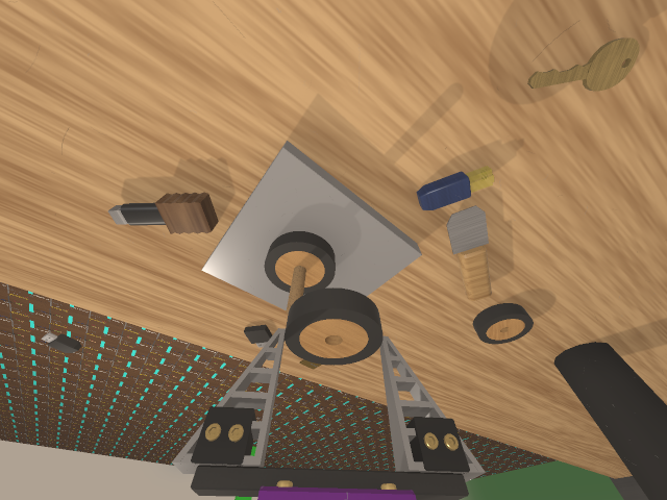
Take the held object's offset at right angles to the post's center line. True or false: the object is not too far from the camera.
True
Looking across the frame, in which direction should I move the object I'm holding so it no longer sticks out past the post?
To the left.
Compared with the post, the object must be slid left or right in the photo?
Left
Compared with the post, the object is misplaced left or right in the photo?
Right
